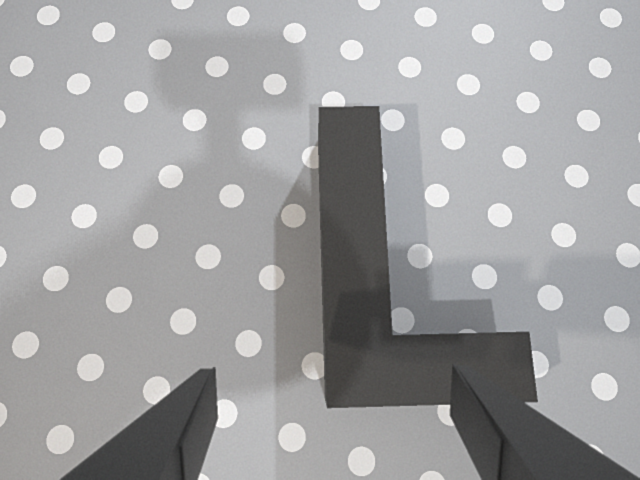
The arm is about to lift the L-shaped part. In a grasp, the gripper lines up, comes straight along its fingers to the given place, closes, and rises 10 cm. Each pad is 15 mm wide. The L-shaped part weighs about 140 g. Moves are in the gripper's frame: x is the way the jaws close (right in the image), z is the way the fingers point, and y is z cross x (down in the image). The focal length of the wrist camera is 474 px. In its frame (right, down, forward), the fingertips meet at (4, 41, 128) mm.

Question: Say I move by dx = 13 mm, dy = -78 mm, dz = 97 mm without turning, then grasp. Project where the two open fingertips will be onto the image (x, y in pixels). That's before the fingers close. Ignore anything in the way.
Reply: (281, 111) and (426, 110)

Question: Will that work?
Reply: Yes.

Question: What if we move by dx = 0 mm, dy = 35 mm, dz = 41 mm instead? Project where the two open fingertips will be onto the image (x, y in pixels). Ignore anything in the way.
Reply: (243, 418) and (413, 416)

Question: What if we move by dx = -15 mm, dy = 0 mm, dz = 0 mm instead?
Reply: (159, 393) and (393, 390)
